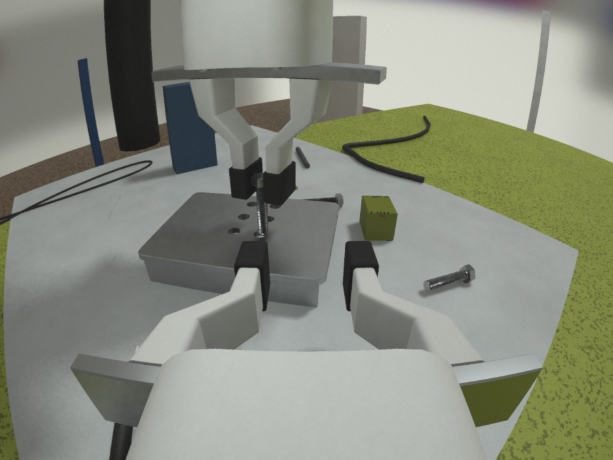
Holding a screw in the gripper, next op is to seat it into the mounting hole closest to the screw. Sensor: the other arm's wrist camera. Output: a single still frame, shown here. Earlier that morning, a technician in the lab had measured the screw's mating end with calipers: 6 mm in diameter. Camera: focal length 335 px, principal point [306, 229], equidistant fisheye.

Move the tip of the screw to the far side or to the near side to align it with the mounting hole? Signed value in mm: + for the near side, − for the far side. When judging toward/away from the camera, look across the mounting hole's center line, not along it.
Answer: 1.1
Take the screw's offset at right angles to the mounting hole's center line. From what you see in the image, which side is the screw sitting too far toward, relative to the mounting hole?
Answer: The right
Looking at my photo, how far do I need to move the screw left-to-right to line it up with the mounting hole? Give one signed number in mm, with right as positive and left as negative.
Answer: -1.8 mm
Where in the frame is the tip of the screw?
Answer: [263, 232]
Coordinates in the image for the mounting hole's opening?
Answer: [260, 233]
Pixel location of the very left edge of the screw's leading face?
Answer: [258, 232]
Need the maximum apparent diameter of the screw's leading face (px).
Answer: 10
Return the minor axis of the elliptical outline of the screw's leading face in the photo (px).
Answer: 5
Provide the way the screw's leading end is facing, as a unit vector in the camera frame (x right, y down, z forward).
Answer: [-0.02, 0.88, 0.48]
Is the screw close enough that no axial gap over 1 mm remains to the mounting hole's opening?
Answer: yes
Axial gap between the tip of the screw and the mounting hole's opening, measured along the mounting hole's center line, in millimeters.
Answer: 0.3 mm
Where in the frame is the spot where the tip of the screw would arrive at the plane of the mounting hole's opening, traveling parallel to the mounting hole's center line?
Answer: [263, 232]
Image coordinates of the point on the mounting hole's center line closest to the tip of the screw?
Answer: [260, 233]
